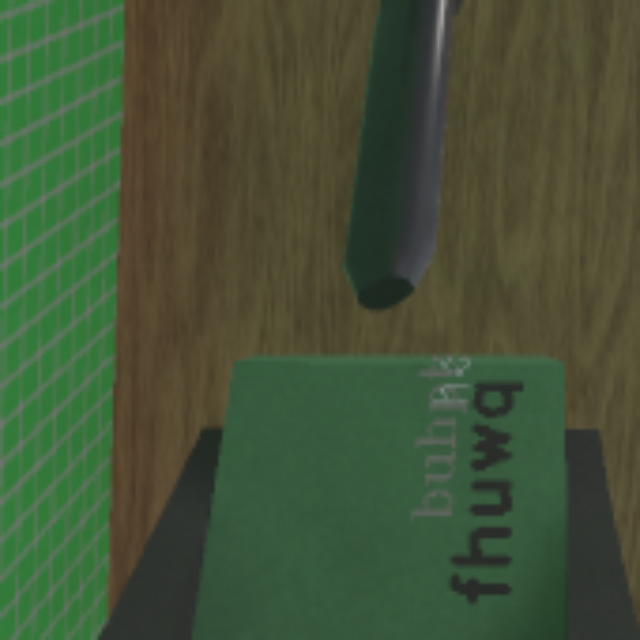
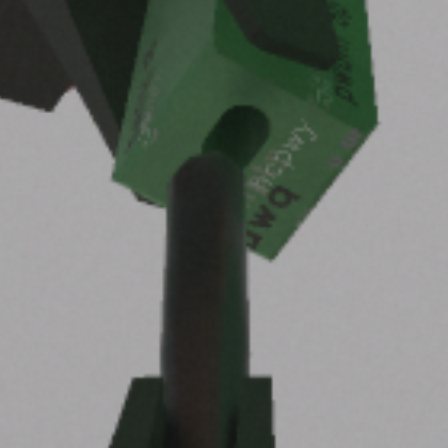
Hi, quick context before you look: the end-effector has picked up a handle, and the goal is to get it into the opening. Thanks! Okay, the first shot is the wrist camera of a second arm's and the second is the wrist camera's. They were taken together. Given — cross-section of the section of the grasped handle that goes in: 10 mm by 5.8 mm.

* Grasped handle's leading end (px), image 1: (385, 293)
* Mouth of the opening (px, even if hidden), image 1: (382, 411)
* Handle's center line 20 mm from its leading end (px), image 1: (402, 132)
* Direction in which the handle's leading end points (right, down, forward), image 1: [-0.02, 0.66, -0.75]
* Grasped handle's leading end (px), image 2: (206, 163)
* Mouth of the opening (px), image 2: (236, 139)
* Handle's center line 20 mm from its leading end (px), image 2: (205, 263)
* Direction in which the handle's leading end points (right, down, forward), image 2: [-0.07, -0.47, 0.88]
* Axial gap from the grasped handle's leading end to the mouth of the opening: 10 mm
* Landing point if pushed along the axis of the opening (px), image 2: (210, 124)
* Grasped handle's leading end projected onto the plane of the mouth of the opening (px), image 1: (378, 387)
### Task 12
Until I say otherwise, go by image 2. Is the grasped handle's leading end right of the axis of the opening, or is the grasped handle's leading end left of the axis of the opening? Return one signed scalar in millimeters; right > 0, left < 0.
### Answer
-4
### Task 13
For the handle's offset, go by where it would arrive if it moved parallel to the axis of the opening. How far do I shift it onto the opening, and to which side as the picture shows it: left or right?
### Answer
4 mm to the right
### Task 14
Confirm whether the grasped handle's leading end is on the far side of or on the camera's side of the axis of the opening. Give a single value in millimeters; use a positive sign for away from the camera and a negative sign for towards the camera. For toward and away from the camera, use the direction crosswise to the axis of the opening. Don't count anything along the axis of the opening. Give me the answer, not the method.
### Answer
-2
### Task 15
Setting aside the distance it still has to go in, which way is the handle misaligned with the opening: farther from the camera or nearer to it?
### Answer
Nearer
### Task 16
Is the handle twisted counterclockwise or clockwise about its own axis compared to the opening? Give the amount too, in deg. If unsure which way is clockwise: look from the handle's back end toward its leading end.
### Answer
43.1° clockwise
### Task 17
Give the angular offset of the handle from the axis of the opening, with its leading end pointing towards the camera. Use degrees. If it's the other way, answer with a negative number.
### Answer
2.3
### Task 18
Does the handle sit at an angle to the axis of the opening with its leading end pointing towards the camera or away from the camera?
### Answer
Towards
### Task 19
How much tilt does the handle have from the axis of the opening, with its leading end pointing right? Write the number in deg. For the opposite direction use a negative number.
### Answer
-3.1
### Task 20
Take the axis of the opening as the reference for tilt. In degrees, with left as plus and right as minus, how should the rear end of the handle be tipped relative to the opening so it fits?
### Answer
+3.1°
